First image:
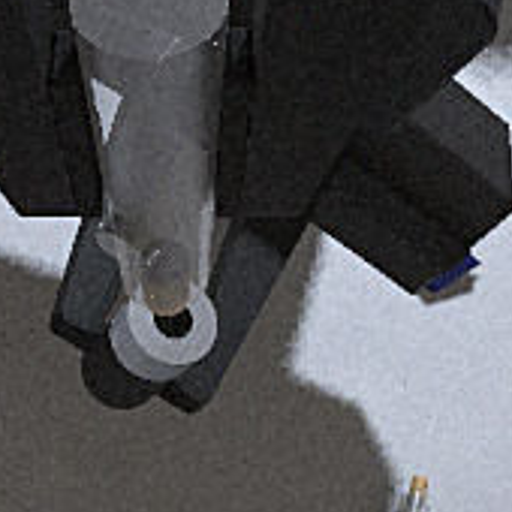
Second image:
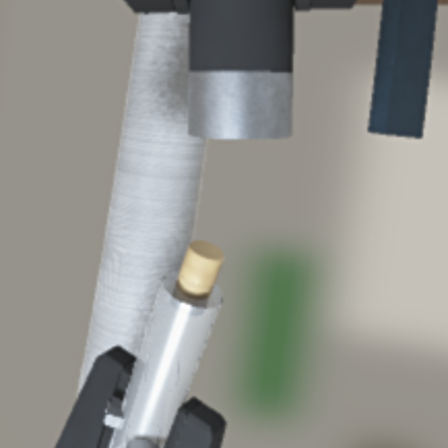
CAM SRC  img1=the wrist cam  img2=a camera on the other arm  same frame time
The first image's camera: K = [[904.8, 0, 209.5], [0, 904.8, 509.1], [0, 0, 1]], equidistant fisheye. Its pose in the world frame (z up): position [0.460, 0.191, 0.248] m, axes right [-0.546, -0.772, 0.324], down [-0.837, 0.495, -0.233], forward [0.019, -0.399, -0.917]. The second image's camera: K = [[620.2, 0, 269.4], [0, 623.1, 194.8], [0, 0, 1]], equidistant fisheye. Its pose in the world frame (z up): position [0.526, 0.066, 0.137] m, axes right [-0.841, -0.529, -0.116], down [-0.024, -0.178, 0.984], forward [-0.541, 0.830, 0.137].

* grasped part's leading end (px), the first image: [166, 295]
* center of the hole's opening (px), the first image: [173, 318]
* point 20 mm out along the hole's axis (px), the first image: [234, 260]
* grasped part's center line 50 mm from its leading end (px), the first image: [150, 22]
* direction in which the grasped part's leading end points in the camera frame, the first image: [-0.02, 0.14, 0.99]
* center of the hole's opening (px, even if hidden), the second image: [239, 134]
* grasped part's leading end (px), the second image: [207, 250]
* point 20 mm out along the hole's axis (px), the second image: [237, 287]
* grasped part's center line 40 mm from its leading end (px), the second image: [140, 440]
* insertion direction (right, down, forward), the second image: [0.02, -0.98, -0.17]
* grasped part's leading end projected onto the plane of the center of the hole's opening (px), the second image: [207, 130]
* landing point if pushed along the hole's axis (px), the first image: [121, 342]

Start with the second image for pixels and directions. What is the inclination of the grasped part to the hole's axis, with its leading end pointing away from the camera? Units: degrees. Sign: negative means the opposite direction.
-12

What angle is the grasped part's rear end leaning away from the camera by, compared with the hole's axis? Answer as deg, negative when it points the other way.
12

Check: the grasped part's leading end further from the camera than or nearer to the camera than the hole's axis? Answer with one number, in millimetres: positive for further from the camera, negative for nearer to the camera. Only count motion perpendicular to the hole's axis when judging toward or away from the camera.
7.4

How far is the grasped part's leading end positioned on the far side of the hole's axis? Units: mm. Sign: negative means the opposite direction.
7.4

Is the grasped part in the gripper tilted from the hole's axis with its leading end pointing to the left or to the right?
right

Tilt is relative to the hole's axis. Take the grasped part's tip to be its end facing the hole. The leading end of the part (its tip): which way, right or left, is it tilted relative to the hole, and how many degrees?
Right, 18°

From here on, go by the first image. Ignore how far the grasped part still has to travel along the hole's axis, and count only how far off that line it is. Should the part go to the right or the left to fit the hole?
It should go to the right.

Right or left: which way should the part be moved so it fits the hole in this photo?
right
